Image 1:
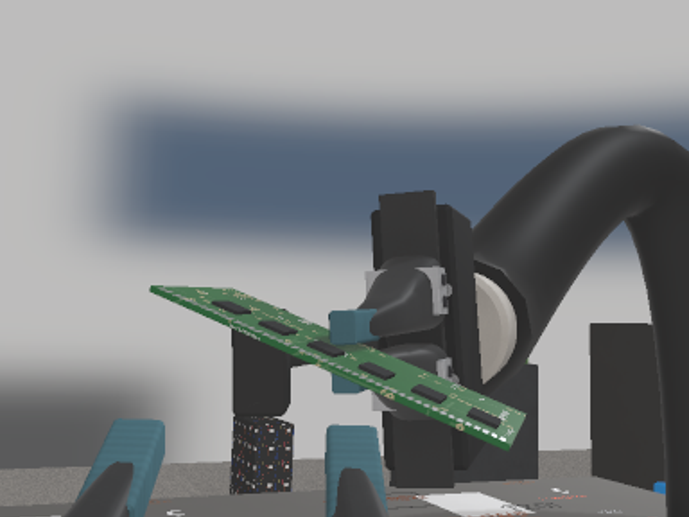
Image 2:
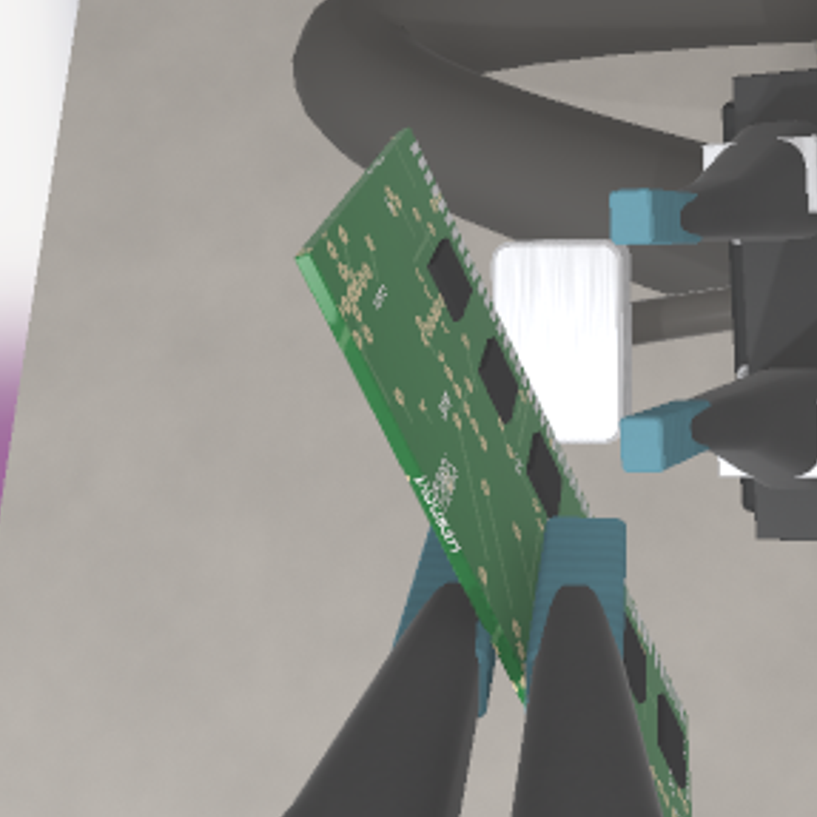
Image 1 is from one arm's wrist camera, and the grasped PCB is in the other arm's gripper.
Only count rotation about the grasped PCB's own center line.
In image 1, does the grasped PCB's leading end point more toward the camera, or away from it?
Toward
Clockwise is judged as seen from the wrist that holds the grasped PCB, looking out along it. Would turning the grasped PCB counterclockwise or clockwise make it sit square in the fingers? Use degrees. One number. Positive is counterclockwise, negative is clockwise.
-25
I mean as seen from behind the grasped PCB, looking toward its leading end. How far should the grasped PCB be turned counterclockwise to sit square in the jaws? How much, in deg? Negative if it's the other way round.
-25
